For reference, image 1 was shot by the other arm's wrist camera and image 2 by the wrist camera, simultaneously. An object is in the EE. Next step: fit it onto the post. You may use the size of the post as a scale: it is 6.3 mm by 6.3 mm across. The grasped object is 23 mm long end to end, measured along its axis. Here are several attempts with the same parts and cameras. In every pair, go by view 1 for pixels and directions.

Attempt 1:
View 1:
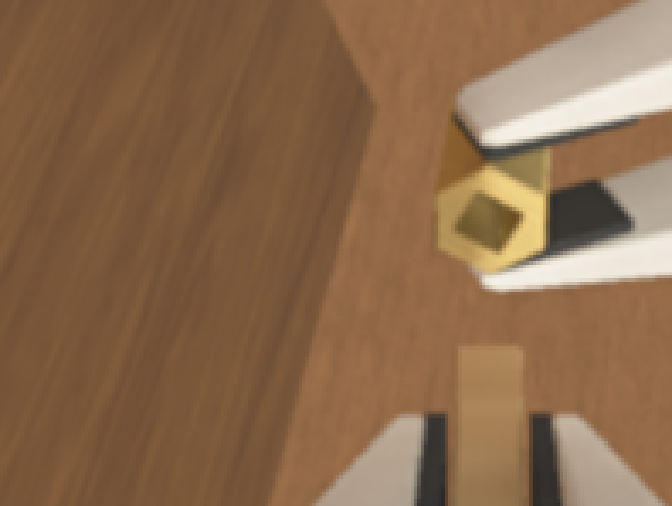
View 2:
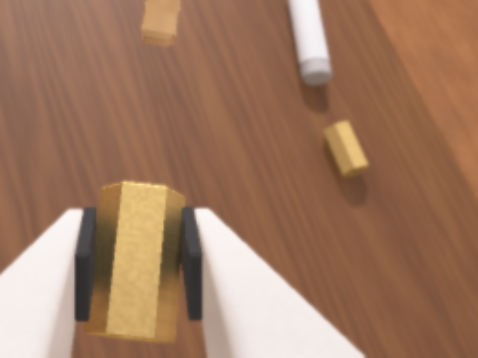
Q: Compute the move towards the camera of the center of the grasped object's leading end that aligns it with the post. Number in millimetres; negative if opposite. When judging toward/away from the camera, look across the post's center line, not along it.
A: -1.5

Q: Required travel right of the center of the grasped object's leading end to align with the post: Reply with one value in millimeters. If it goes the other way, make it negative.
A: 0.0

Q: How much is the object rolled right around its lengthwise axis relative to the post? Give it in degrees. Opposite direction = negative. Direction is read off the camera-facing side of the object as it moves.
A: 29

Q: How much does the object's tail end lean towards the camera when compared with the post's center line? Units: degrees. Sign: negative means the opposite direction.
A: 3

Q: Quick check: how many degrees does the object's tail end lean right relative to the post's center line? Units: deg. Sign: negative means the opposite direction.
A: 4
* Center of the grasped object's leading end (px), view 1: x=488, y=222
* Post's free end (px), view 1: x=488, y=368

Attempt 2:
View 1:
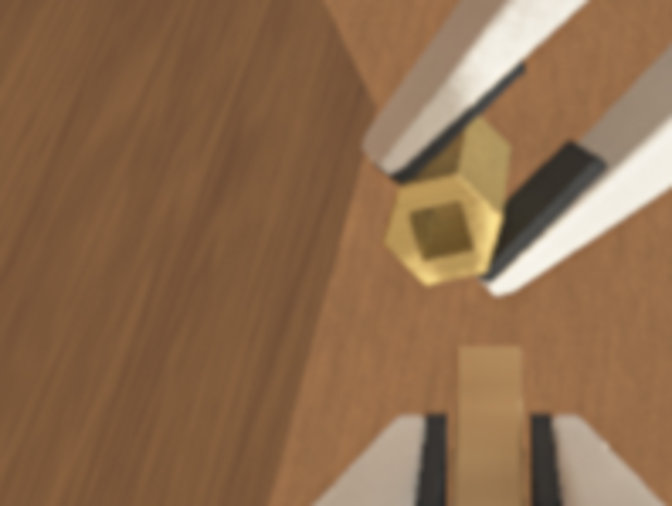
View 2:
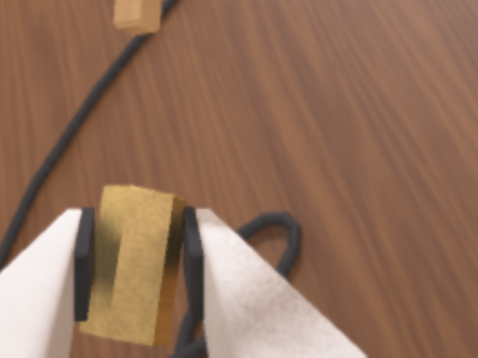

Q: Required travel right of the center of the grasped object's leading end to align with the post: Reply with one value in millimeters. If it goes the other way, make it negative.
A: 5.7

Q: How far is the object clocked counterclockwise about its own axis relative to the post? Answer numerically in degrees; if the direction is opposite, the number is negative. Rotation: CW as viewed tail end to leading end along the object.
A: -15

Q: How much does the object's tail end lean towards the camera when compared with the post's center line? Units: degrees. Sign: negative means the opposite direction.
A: -4

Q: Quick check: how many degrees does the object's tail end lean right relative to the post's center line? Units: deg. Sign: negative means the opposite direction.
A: 4
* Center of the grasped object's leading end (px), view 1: x=441, y=231
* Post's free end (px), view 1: x=488, y=368

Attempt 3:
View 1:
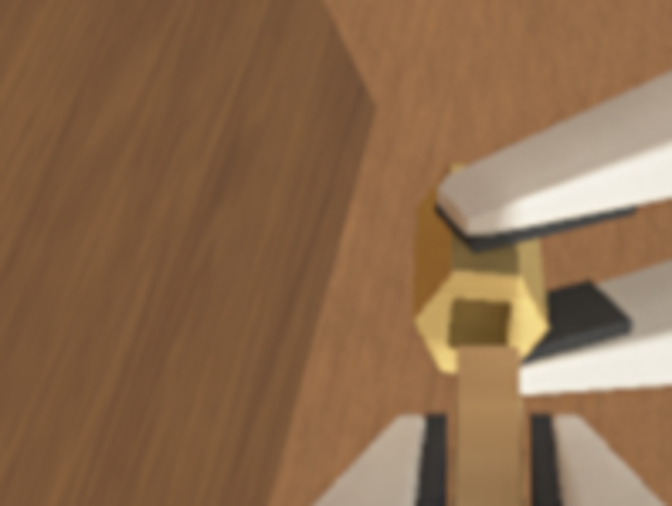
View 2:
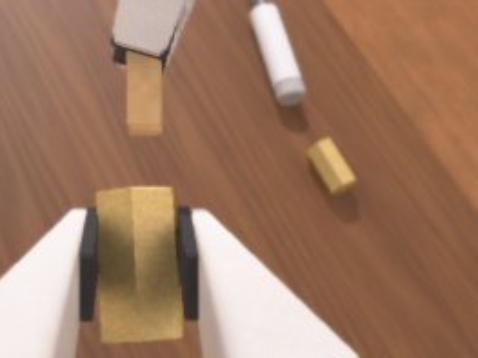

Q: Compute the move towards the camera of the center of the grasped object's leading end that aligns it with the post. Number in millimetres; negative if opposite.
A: 1.5

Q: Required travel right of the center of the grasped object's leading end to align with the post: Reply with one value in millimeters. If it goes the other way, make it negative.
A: 1.0

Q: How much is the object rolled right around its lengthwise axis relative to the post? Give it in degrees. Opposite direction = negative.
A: 6

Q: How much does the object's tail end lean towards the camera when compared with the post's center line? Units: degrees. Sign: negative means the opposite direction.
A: 3

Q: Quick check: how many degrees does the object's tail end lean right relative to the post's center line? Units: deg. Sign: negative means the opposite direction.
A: -1
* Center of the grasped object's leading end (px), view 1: x=479, y=325
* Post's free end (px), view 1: x=488, y=368

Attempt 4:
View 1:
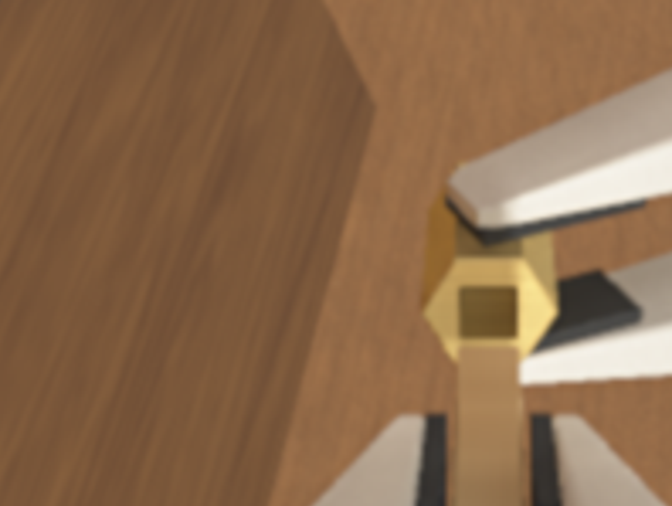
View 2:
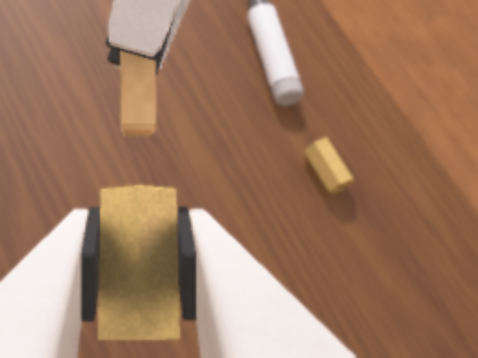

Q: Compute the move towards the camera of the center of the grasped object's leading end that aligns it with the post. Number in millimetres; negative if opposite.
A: 0.0

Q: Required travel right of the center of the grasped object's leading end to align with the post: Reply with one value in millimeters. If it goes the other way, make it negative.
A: 0.0

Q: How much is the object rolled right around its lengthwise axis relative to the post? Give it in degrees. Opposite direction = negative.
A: 0

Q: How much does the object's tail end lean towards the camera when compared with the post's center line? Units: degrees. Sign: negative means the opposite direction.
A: 0

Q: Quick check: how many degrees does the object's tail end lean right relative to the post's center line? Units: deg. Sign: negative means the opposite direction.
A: 0
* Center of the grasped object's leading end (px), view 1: x=488, y=313
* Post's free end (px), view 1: x=488, y=368
